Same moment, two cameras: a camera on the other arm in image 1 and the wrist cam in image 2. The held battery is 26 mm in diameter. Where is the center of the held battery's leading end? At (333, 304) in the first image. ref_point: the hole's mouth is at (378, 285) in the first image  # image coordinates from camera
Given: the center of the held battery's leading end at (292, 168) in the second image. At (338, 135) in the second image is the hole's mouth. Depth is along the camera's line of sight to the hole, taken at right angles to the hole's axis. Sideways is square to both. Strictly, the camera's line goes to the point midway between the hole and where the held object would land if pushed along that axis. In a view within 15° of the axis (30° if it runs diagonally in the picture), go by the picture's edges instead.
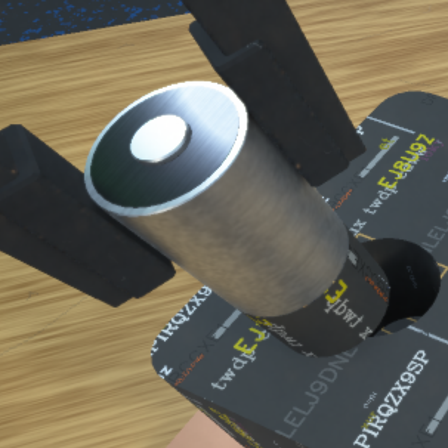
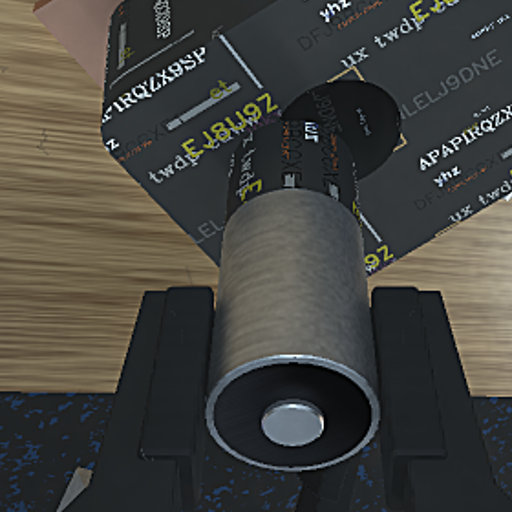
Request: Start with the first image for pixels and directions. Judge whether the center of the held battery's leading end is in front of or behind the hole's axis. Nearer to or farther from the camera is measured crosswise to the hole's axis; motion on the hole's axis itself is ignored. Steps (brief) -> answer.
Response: The first image: tip at (333, 304), hole at (378, 285)
The second image: tip at (292, 168), hole at (338, 135)
Let g be the gap along the axis, d the offset away from the first image's camera, and s the offset to the right in the first image
s ≈ -10.6 mm
In the first image it looks -0.3 mm out along the axis: 0.65 g + 0.76 d + 0.04 s = -0.3
In the second image it looks 3.1 mm out along the axis: 0.68 g - 0.69 d + 0.27 s = 3.1
Solving: g = 4.8 mm, d = -3.9 mm
=> In front
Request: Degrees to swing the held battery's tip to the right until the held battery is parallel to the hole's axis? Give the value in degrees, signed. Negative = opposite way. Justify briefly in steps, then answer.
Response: Tip at (333, 304)
50 mm back along its center line: (164, 143)
If it were straight, that would be at (222, 114)
The difference has a component of 65.8 px to the left
At about 7.16 px/mm, that's 65.8 / 7.16 = 9.2 mm
Its rear end leans asin(9.2 / 50) = 11° that way, so its tip points to the right
=> -11
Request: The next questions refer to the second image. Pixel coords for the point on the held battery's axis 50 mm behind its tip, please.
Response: (292, 417)
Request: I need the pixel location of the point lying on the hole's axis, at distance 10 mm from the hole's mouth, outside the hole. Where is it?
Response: (349, 168)
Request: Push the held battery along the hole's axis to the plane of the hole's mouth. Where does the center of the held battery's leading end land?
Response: (288, 153)
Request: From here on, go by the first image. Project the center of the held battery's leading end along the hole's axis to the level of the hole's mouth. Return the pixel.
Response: (340, 316)
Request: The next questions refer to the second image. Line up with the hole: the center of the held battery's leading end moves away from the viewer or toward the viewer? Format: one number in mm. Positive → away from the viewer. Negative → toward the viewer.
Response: -0.4
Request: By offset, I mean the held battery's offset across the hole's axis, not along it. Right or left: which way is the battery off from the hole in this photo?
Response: It's off to the left.
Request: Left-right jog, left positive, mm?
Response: -11.3 mm
